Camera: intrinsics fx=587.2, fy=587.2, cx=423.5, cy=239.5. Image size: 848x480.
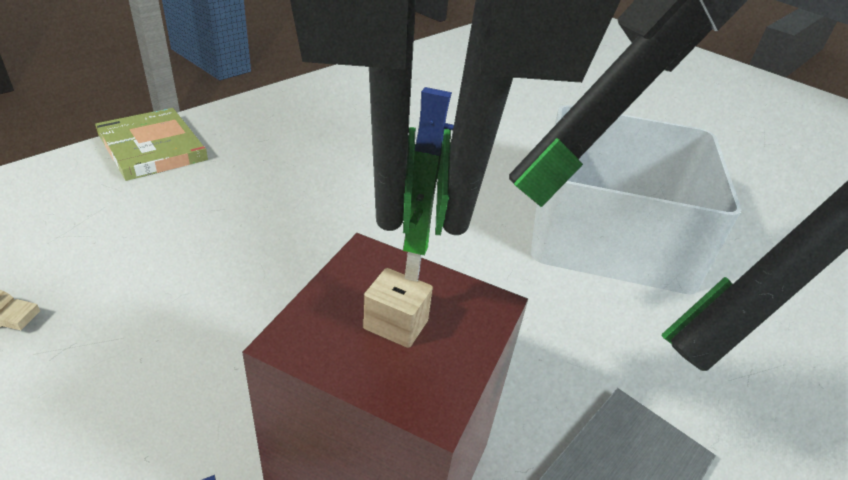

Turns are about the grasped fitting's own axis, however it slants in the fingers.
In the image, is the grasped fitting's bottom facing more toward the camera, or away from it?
away

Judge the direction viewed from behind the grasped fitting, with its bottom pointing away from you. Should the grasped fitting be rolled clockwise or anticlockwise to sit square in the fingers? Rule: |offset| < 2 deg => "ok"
anticlockwise
